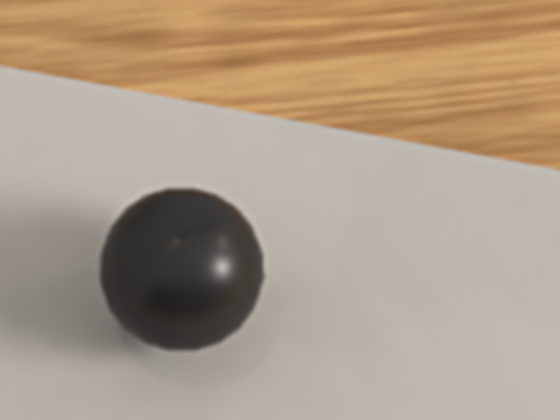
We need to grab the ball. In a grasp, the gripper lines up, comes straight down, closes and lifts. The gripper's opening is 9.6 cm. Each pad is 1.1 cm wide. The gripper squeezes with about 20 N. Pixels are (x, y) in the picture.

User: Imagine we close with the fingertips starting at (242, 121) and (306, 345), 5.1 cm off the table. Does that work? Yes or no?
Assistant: No
